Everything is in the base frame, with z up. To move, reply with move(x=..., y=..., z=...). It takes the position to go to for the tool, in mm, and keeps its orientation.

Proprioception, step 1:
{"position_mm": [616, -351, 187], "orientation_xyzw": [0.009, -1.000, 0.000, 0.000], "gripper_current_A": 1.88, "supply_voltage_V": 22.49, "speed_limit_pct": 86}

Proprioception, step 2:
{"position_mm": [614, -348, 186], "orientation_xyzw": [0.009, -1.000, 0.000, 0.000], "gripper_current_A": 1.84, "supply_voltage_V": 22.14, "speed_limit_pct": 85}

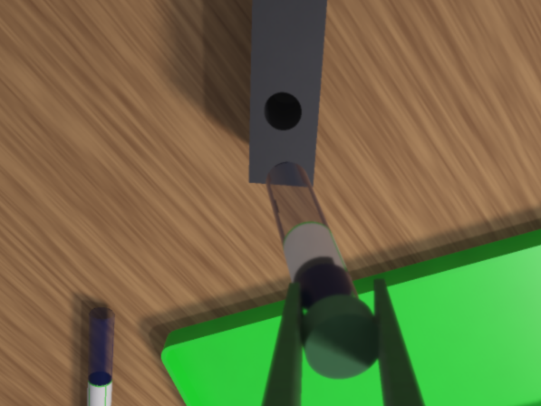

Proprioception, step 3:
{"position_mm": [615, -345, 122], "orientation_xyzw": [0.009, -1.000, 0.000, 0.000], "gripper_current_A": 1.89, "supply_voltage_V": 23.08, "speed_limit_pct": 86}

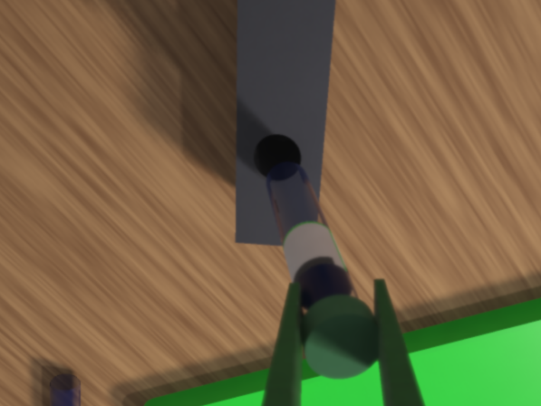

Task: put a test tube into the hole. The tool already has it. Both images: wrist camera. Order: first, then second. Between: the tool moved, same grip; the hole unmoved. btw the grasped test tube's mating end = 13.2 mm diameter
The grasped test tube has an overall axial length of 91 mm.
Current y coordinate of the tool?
-345 mm
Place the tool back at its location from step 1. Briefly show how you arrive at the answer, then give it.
Now at [615, -345, 122]
Move by [1, -6, 65]
x: 615 + 1 = 616
y: -345 - 6 = -351
z: 122 + 65 = 187
Final answer: move(x=616, y=-351, z=187)
